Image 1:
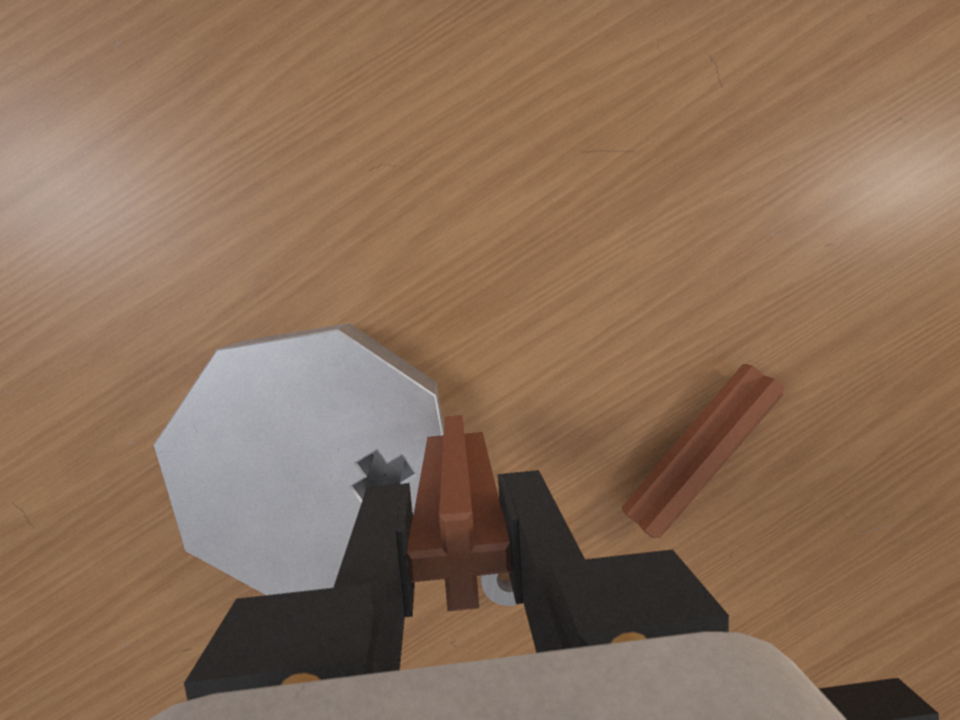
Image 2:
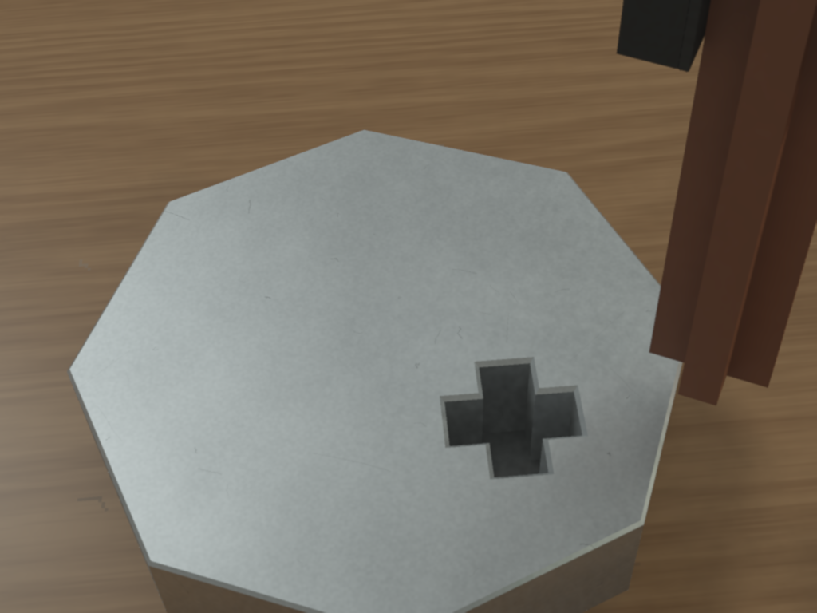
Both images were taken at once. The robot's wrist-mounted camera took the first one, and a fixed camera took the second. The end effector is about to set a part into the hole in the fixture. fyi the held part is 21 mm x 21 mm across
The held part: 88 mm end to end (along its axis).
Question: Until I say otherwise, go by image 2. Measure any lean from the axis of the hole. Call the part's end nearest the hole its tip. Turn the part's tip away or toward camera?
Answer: away
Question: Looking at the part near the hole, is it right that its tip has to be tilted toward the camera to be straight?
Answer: No
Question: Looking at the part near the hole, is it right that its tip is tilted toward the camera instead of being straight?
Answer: Yes
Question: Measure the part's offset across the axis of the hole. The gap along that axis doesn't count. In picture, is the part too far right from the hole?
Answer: Yes
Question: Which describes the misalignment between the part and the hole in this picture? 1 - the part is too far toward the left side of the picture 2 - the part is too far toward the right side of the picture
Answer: 2
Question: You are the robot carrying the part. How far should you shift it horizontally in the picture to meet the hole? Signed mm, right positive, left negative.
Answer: -33 mm
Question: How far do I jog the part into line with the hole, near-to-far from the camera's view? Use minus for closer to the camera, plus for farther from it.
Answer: -12 mm
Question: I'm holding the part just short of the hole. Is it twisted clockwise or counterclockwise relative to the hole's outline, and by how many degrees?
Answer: Clockwise, 28 degrees.
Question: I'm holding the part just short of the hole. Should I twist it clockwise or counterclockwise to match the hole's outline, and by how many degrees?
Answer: Counterclockwise, 28 degrees.
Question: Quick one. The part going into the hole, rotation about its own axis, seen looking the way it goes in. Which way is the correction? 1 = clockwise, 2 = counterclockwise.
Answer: 2
